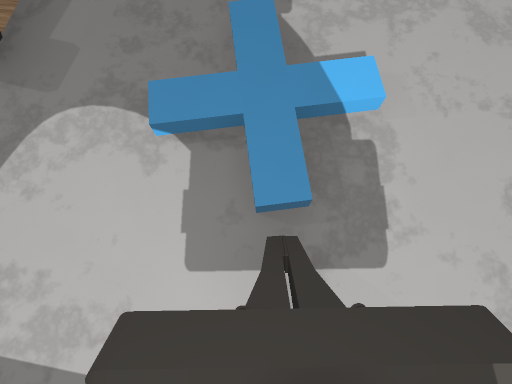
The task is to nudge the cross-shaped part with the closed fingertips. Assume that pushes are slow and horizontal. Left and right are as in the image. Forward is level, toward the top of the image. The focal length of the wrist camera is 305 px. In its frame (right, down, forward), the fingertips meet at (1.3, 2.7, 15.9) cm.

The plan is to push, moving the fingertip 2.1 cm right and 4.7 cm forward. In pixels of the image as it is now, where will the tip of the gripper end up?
(316, 160)

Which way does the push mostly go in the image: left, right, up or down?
up

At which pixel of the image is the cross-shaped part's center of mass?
(265, 95)

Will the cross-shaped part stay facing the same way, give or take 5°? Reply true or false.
false

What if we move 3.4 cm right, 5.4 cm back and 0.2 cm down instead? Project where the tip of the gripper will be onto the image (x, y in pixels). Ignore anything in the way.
(356, 359)

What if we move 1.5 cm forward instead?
(280, 214)
